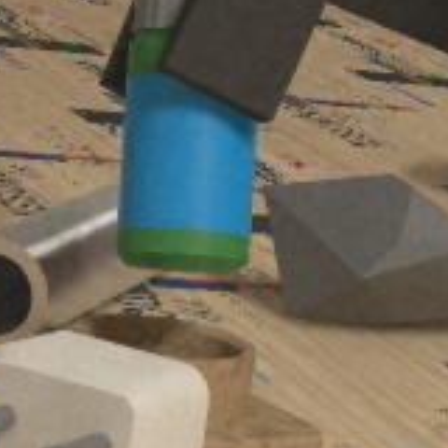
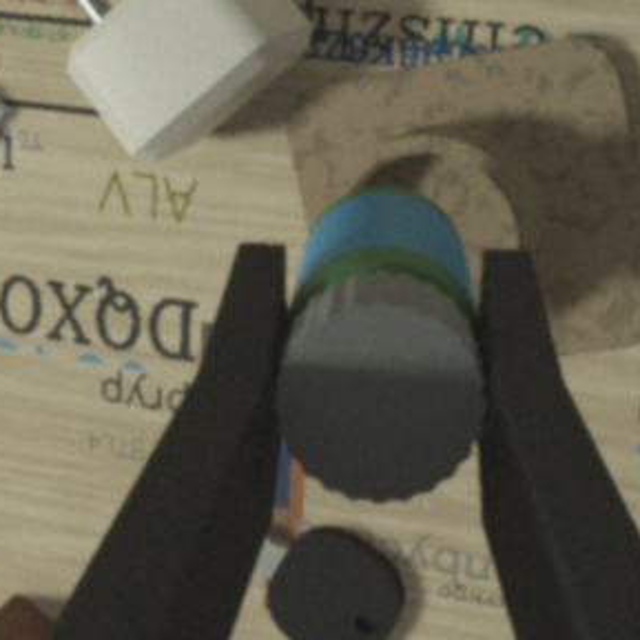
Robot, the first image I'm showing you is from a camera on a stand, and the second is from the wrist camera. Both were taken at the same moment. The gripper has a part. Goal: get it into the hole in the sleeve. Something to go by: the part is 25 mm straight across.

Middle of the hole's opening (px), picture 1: [164, 337]
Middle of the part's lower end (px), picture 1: [181, 268]
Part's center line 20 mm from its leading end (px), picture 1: [188, 162]
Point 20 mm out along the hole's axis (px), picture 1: [179, 234]
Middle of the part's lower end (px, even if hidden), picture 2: [384, 262]
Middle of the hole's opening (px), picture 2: [429, 242]
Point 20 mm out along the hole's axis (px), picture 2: [396, 274]
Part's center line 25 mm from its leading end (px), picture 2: [382, 315]
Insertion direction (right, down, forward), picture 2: [0.27, -0.13, 0.95]
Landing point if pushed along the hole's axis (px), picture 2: [408, 240]
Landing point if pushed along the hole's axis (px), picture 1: [171, 342]
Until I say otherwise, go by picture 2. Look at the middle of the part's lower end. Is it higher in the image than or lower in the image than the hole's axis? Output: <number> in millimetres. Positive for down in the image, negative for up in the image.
-0.1
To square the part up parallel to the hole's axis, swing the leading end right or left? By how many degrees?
16° right
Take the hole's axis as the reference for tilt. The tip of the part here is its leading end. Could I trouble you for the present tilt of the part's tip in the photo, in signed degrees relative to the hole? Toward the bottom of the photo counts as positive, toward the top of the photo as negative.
-2°
